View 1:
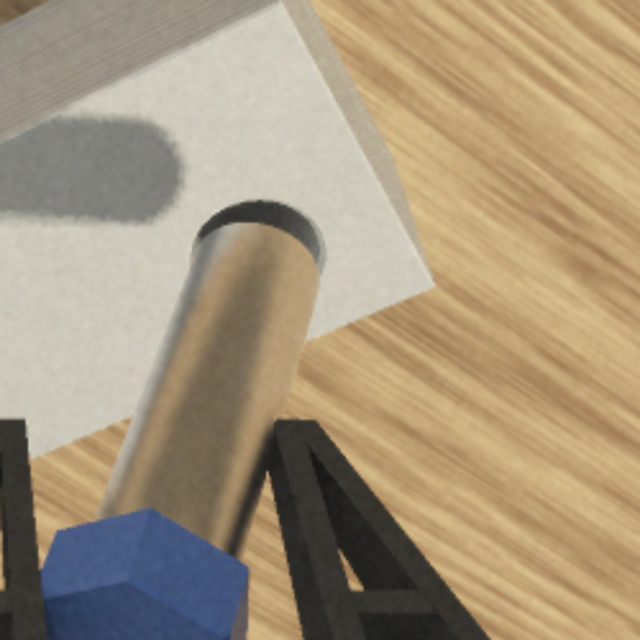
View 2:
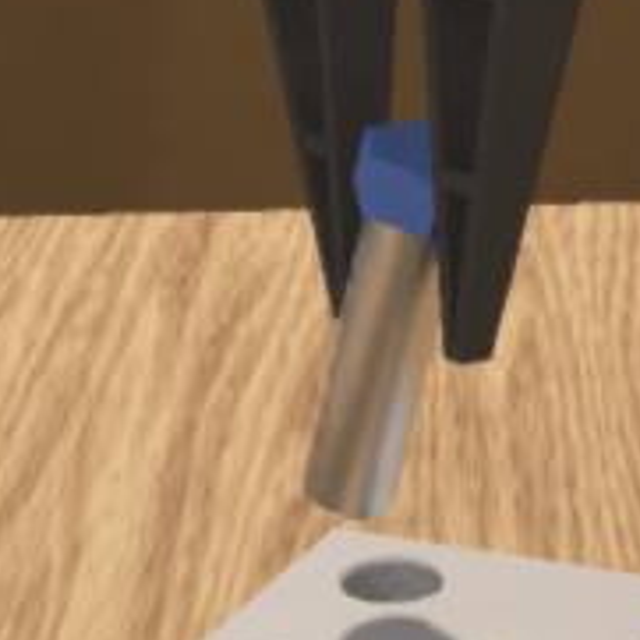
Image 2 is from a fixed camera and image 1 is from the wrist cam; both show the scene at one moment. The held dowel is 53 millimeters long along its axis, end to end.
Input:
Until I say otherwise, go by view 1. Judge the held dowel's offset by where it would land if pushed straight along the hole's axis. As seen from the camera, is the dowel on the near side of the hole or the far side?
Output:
near

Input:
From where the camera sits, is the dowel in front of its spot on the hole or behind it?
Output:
in front

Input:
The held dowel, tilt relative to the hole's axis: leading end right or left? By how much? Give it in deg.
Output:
right, 17.0 degrees

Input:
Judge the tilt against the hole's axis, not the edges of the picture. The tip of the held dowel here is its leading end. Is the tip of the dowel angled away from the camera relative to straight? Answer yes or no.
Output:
no

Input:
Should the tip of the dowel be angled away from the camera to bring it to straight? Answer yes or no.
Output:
yes

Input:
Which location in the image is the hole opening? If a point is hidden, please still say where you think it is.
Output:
(255, 257)

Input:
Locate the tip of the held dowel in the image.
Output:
(258, 265)

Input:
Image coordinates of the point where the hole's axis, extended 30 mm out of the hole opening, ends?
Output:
(284, 422)

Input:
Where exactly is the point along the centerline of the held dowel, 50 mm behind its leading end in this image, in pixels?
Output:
(138, 629)

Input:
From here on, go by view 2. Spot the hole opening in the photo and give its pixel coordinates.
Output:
(393, 579)

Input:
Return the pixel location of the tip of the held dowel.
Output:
(345, 499)

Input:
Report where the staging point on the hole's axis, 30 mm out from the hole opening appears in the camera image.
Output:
(386, 374)

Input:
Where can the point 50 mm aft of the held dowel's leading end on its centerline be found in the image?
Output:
(427, 171)

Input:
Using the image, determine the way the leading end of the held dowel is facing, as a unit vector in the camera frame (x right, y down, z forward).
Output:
[-0.25, 0.88, 0.41]

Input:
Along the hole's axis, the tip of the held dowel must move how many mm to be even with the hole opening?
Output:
14.8 mm

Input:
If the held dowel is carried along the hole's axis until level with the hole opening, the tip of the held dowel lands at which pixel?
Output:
(349, 600)

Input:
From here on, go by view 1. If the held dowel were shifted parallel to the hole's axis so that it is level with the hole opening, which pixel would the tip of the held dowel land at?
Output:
(245, 192)

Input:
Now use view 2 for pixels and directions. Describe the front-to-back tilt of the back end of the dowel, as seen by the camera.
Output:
Leaning toward the camera

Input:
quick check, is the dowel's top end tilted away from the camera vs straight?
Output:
no
